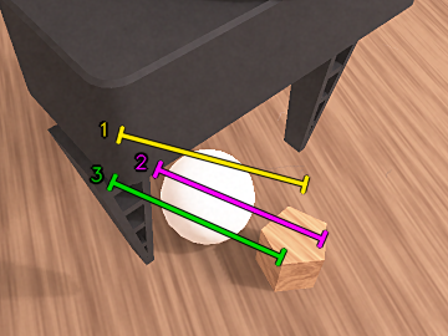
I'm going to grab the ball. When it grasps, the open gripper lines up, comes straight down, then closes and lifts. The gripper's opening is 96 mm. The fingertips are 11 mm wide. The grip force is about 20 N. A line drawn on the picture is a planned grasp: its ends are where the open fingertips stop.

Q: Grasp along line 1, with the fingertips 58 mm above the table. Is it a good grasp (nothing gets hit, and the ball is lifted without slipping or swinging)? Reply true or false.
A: false
